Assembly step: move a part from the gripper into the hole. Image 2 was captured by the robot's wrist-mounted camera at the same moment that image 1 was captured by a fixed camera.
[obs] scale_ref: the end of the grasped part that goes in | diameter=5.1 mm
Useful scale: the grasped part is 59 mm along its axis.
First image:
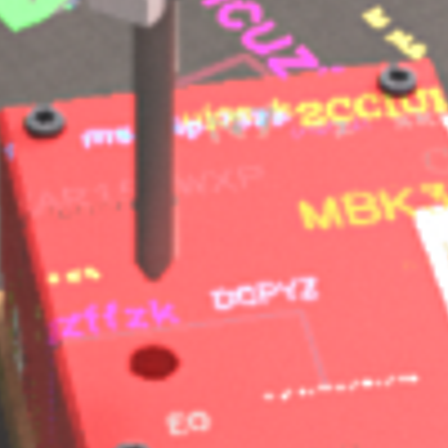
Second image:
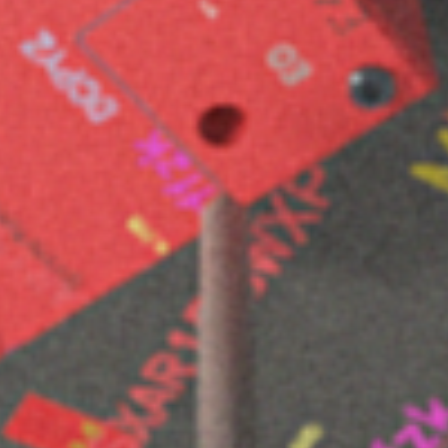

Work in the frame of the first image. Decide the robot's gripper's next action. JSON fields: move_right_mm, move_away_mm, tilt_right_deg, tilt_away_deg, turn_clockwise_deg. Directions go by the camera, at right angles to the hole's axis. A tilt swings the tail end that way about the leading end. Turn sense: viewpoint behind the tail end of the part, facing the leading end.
{"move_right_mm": 0.0, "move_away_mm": 0.0, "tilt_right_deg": 0, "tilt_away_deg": 0, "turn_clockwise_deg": 0}
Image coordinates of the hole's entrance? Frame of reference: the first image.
[152, 362]
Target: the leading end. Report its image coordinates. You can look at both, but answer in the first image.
[153, 277]
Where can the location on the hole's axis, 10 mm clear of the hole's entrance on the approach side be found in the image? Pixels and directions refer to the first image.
[153, 299]
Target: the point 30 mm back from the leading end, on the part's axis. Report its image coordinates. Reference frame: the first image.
[154, 71]
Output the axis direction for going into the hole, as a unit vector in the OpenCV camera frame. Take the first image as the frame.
[0.00, 0.76, 0.65]
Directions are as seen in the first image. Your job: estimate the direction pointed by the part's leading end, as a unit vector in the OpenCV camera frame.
[0.00, 0.76, 0.65]
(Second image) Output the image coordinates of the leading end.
[225, 199]
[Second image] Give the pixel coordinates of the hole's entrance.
[223, 126]
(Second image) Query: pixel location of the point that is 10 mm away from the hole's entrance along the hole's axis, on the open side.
[224, 179]
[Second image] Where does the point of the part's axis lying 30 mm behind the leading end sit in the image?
[228, 402]
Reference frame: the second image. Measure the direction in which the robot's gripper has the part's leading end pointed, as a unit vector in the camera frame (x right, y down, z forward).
[0.00, -0.61, 0.79]
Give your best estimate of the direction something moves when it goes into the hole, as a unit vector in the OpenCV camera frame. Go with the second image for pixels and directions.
[0.00, -0.61, 0.79]
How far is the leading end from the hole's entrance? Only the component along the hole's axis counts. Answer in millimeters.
13.5 mm
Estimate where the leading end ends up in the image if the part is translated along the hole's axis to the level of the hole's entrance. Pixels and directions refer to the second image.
[224, 126]
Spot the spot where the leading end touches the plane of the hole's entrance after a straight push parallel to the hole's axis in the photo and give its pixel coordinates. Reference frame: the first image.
[152, 362]
